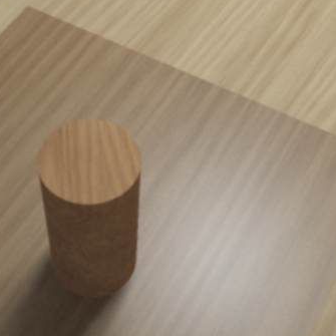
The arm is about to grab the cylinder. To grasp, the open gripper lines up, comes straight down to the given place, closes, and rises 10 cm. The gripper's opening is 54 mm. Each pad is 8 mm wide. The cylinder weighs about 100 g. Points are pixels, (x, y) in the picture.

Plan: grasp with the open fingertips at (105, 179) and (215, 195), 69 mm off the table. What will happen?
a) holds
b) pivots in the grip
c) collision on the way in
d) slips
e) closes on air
c
